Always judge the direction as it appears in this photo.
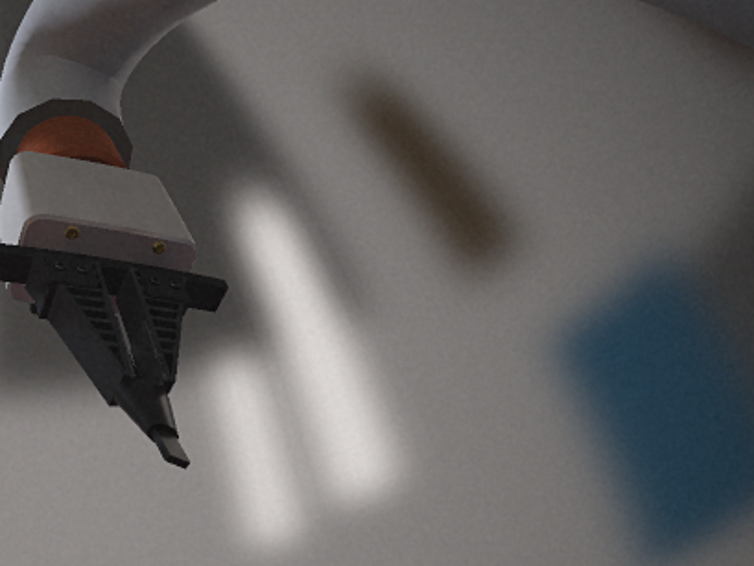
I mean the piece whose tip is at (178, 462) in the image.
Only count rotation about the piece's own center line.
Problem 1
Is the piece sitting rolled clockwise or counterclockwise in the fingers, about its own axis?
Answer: Clockwise
